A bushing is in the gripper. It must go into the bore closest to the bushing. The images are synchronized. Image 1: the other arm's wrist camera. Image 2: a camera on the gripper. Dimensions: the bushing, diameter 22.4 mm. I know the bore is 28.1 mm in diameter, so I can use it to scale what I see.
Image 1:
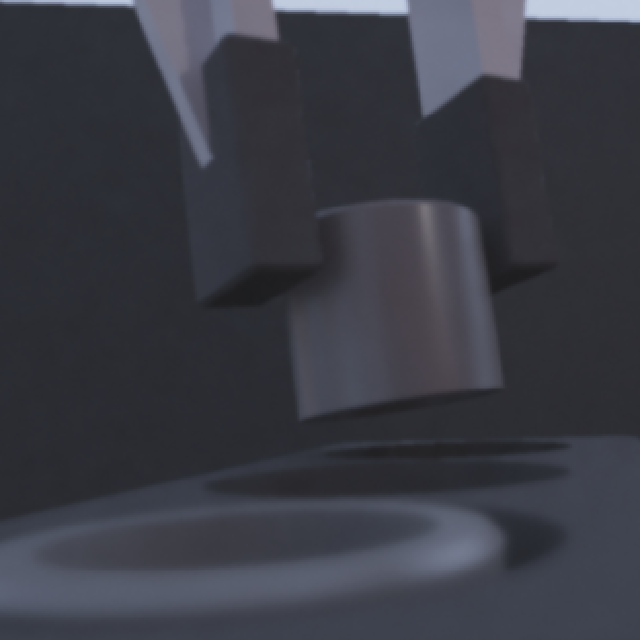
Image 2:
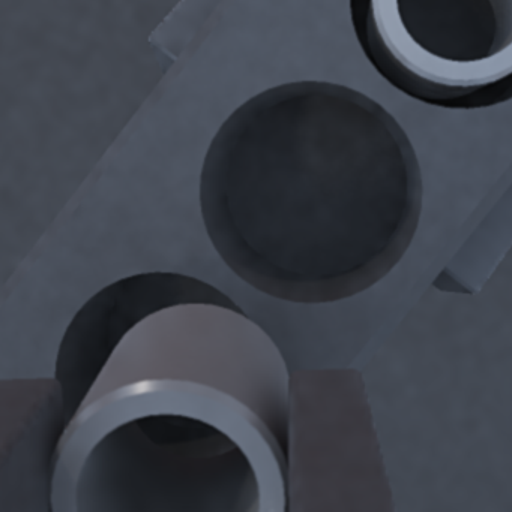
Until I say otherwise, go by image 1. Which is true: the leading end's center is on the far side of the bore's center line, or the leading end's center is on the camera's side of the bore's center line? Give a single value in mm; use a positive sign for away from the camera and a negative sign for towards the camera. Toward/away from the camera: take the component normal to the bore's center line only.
-3.2
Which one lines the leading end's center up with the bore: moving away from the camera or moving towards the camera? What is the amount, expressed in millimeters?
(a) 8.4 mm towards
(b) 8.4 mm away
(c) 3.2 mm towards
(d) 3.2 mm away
d
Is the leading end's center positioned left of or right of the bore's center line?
Left
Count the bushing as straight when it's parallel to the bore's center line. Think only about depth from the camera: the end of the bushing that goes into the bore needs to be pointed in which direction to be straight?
Away from the camera
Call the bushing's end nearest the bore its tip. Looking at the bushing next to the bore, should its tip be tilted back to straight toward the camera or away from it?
Its tip should be tilted back away from the camera.
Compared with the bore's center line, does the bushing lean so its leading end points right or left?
Right
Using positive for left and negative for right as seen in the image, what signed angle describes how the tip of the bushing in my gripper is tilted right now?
-8°
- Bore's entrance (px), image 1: [449, 449]
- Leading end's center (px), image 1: [404, 405]
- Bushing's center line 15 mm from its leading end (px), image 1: [385, 273]
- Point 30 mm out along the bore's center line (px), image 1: [446, 190]
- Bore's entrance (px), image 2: [160, 381]
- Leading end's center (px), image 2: [197, 393]
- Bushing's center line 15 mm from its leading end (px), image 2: [177, 466]
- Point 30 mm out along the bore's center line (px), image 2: [65, 500]
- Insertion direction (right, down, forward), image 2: [0.08, 0.00, 1.00]
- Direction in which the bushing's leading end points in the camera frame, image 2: [0.00, -0.12, 0.99]
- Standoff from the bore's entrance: 5.1 mm
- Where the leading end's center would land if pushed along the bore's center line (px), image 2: [205, 379]
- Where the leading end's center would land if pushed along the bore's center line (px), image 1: [404, 452]
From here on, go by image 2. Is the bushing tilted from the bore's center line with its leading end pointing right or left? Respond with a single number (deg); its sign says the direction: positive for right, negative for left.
-5
